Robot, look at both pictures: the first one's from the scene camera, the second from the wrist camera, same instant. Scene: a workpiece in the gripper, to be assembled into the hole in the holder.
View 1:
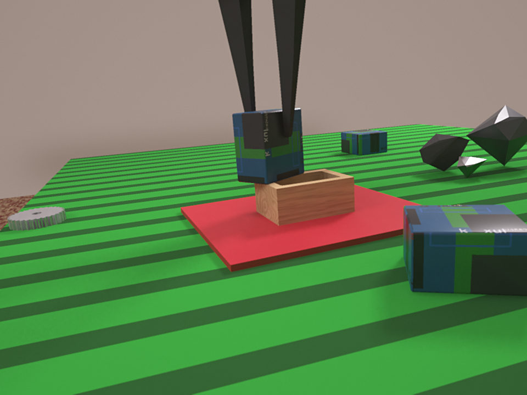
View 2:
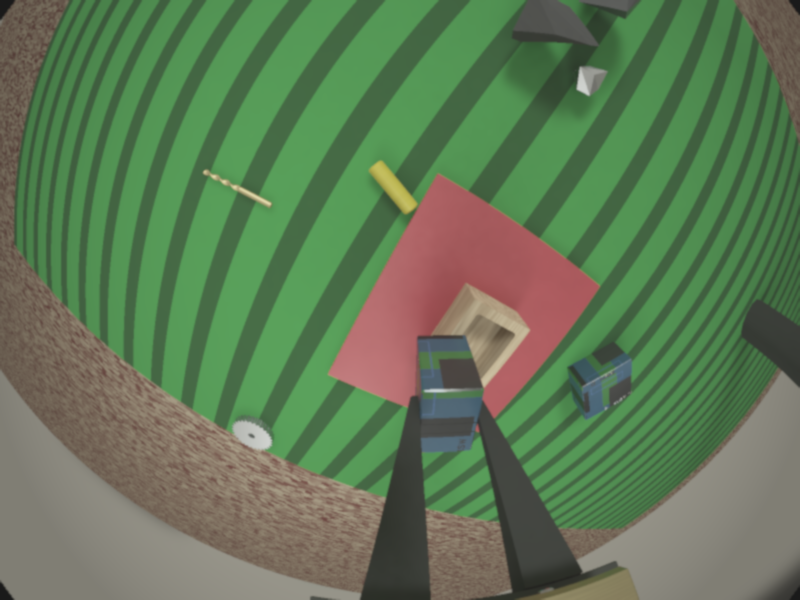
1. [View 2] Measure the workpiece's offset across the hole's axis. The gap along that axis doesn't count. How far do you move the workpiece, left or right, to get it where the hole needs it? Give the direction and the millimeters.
25.9 mm right

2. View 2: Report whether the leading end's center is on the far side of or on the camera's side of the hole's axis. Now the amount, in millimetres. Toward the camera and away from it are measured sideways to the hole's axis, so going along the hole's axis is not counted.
Far side, 1.1 mm

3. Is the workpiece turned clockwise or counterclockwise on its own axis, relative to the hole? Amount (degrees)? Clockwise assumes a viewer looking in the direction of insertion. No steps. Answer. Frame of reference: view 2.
Counterclockwise, 28.6°

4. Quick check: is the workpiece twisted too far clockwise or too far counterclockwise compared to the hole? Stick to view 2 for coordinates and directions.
counterclockwise
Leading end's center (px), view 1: (272, 177)
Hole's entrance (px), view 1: (302, 177)
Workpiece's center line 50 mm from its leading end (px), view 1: (267, 115)
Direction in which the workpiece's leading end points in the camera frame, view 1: [0.07, 0.97, 0.23]
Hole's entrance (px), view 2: (475, 354)
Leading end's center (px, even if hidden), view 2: (439, 366)
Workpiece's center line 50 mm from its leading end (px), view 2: (448, 419)
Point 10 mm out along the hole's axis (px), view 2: (478, 362)
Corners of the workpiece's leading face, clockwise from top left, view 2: (418, 335), (464, 335), (457, 392), (416, 393)
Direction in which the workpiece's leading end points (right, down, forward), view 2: [0.00, -0.41, 0.91]
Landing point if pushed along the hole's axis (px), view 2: (439, 366)
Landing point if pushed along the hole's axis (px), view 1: (272, 177)
